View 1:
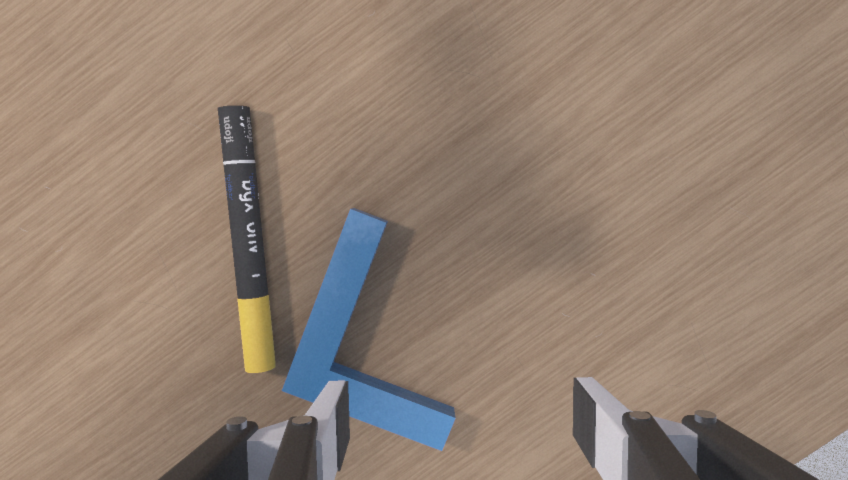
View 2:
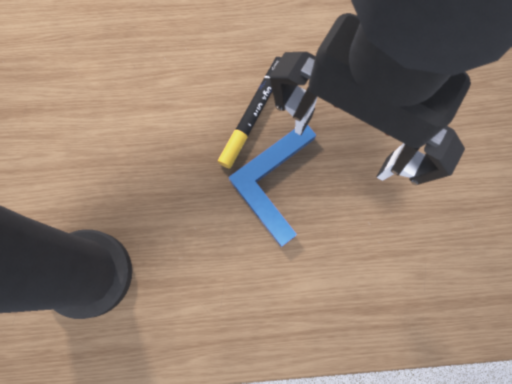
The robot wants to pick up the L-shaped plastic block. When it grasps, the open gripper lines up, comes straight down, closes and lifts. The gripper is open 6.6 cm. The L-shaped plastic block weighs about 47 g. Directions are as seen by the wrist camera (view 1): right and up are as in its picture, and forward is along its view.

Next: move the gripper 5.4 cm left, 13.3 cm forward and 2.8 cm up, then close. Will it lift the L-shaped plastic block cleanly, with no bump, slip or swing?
Yes

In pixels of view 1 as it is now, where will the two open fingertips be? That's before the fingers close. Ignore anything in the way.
[283, 280] and [405, 279]

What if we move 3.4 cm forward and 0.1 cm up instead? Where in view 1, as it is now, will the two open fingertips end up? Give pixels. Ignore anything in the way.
[362, 377] and [547, 374]

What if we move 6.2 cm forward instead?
[369, 362] and [531, 360]

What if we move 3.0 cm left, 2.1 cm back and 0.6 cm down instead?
[223, 458] and [479, 455]

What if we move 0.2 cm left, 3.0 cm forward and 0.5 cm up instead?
[356, 367] and [545, 365]
